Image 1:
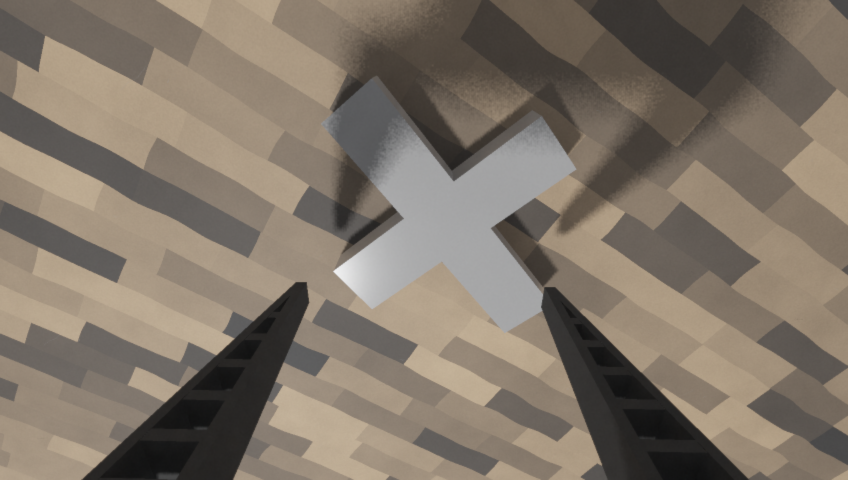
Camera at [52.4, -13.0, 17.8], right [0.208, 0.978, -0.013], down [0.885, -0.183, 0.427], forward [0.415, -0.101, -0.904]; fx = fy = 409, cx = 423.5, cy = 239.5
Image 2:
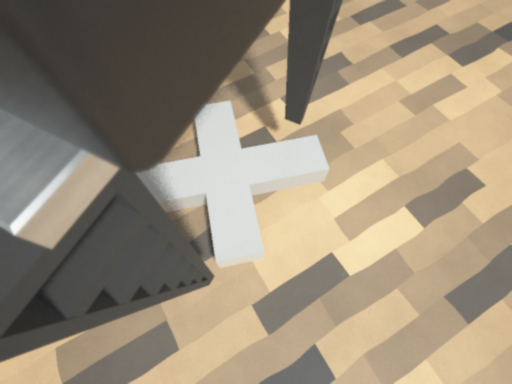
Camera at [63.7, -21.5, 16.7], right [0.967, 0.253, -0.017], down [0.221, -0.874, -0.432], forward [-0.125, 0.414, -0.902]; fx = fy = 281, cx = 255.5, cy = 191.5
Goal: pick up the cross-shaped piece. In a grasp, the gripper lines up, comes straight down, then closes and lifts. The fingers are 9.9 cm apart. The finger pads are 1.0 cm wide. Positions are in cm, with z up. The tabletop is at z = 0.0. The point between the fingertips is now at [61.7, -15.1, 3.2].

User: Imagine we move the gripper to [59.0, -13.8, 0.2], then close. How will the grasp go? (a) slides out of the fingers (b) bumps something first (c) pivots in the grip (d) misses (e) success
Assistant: e

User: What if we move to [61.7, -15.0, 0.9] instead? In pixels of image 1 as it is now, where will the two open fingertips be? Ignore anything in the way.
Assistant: [323, 265] and [532, 269]

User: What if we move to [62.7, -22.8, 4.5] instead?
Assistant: [134, 360] and [368, 365]

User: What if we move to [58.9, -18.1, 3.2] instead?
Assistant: [213, 247] and [460, 252]
